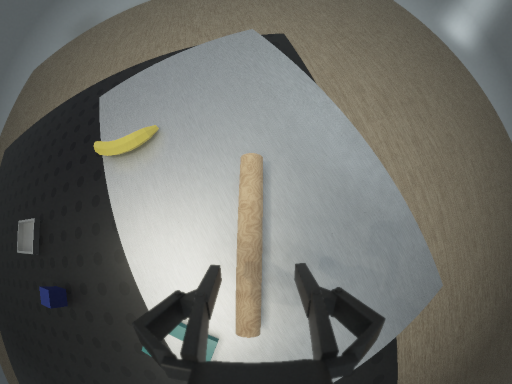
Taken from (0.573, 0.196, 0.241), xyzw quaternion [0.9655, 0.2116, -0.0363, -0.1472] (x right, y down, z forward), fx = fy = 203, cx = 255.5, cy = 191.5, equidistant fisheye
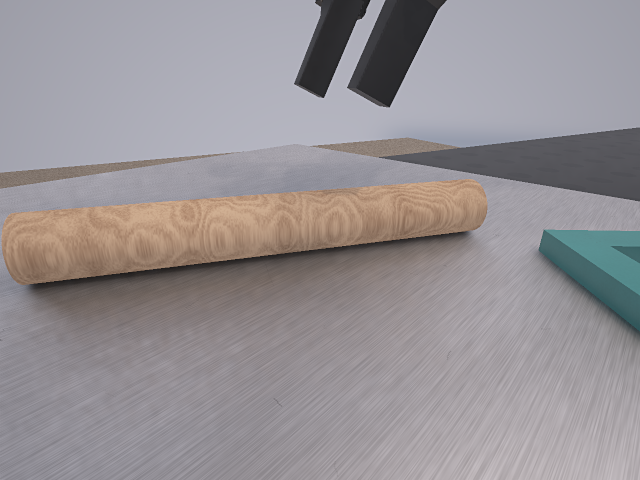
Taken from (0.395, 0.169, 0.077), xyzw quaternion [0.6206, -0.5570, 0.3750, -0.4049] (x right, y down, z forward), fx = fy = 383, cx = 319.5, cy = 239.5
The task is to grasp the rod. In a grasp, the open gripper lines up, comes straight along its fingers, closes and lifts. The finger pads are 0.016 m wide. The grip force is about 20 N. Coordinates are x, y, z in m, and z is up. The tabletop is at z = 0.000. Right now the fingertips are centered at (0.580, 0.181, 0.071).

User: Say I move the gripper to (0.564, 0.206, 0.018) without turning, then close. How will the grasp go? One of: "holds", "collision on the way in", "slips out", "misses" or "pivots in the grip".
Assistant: holds
